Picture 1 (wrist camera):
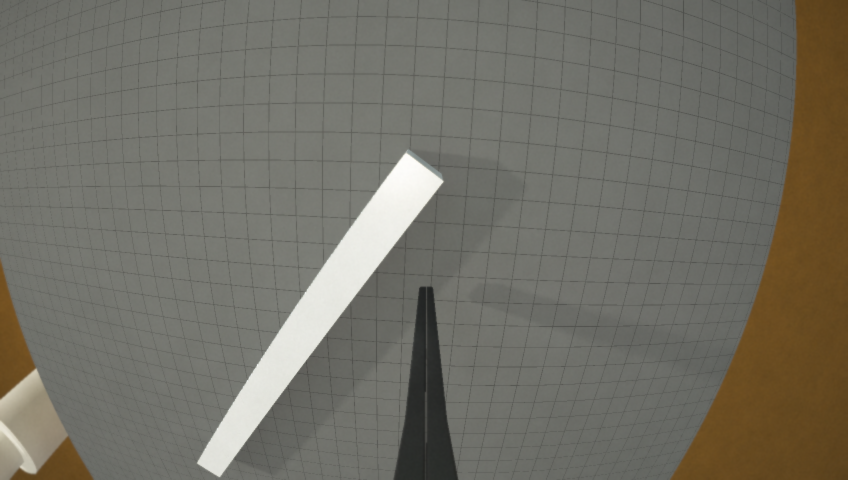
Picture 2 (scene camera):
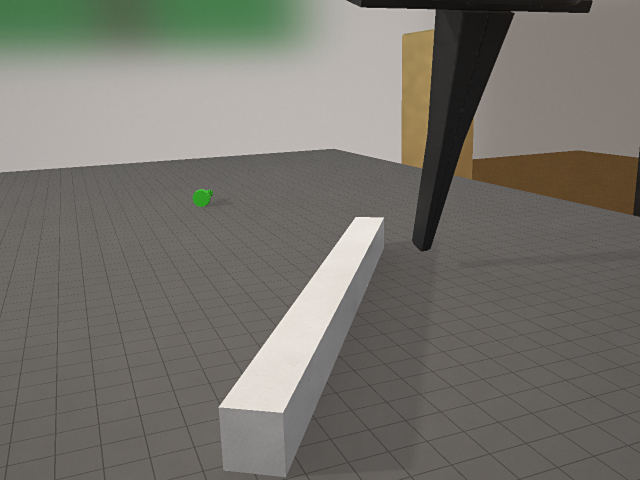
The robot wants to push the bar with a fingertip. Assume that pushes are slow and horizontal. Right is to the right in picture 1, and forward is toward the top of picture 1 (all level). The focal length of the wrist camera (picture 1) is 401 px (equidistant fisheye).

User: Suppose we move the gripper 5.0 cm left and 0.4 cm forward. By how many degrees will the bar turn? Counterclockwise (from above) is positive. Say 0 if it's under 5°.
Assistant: 11

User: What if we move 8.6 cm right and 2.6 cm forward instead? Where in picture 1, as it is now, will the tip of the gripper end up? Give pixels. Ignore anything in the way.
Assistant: (622, 234)
